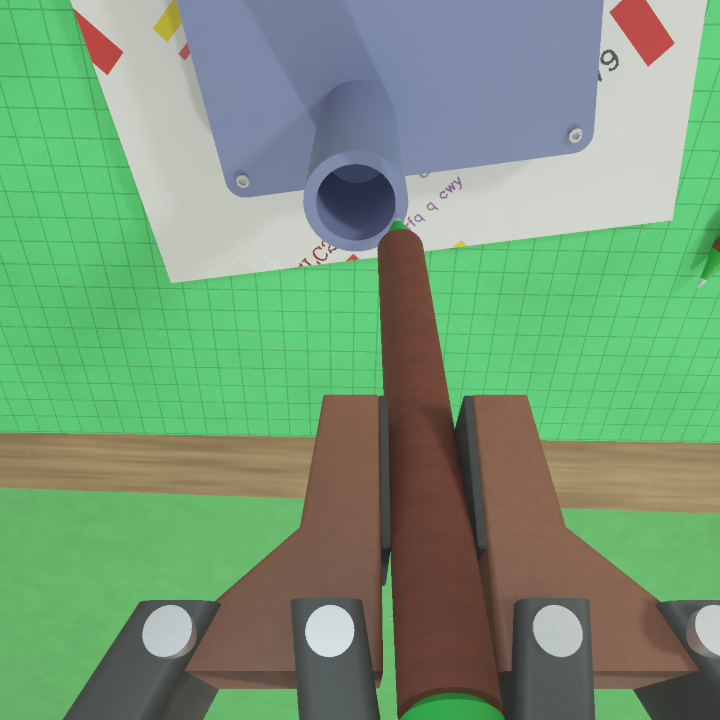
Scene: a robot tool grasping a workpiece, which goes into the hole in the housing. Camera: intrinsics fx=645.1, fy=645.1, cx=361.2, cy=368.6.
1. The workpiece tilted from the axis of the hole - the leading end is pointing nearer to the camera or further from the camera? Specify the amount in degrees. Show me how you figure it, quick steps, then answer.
If it were straight, the workpiece would be seen about 24° from end-on
It's seen about 24° from end-on
Its back end leans 24 - 24 = 0°
Final answer: 0 degrees
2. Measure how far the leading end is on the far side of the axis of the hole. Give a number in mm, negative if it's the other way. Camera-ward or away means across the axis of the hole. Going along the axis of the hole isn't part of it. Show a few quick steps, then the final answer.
Leading end at [397, 219], hole at [355, 203]
Gap along the axis ≈ 0.2 mm
Pushed straight in, it lands at [396, 218]
Its miss has a component of 17.4 px further from the camera
Scale that way ≈ 4.44 px/mm
Offset = 17.4 / 4.44 = 3.9 mm
Final answer: 3.9
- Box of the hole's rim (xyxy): [315, 164, 395, 240]
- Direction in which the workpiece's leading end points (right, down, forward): [0.00, -0.60, 0.80]
